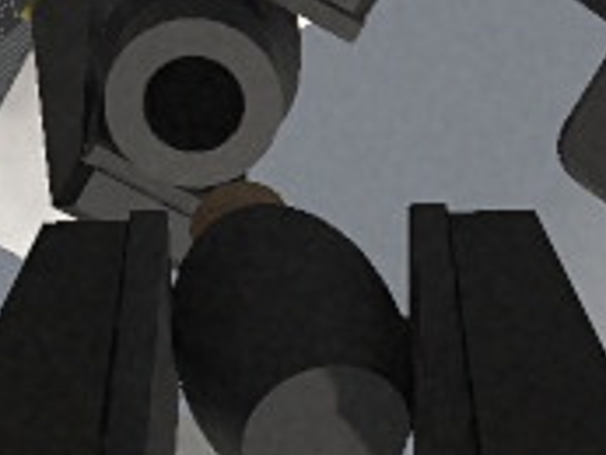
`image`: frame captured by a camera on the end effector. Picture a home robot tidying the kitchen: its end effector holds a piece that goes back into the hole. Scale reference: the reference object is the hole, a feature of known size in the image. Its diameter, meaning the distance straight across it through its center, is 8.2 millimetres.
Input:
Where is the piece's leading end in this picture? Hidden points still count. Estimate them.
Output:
(238, 223)

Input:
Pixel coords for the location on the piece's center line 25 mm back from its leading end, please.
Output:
(316, 414)

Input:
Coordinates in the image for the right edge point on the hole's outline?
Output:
(243, 109)

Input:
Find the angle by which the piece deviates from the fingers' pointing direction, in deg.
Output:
12.5°

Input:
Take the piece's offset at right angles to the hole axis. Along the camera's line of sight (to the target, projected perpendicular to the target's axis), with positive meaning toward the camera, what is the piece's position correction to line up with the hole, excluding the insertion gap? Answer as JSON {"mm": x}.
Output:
{"mm": 1}

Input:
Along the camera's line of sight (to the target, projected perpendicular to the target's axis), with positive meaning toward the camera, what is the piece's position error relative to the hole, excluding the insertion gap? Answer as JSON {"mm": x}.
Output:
{"mm": -1}

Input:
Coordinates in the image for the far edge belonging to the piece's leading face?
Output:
(233, 267)

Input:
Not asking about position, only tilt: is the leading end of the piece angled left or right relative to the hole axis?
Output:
left

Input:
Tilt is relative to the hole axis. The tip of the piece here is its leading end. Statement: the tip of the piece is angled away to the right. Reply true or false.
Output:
false

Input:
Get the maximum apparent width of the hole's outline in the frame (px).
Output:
100 px

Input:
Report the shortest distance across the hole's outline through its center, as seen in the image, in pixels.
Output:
94 px

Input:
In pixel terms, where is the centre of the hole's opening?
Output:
(193, 104)

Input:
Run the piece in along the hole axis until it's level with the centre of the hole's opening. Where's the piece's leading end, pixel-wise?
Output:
(245, 117)

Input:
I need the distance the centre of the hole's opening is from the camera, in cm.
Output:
17.6 cm

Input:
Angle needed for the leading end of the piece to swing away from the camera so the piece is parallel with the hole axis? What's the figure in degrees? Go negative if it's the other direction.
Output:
+5.4

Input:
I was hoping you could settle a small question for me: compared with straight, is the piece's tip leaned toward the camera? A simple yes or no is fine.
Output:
Yes
